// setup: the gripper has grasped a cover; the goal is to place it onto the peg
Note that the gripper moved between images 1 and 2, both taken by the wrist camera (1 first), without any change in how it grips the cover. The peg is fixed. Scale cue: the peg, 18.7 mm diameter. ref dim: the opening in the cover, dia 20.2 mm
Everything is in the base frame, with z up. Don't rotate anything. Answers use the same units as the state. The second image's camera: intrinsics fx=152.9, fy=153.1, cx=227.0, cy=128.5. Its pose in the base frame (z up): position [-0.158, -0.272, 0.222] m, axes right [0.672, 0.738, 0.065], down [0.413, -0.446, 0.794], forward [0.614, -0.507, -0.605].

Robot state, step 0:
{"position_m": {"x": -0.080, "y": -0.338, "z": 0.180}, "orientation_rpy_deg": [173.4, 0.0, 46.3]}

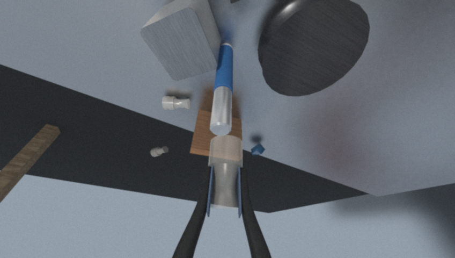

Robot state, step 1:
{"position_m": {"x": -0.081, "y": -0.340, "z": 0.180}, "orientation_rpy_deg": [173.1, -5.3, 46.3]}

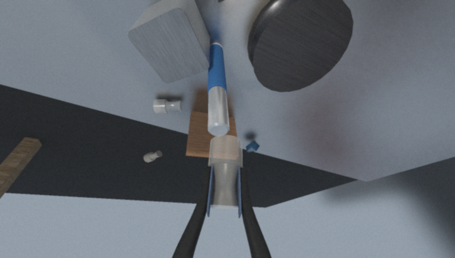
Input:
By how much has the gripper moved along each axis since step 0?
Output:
{"x": -0.001, "y": -0.002, "z": 0.000}

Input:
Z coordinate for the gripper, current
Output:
0.180 m
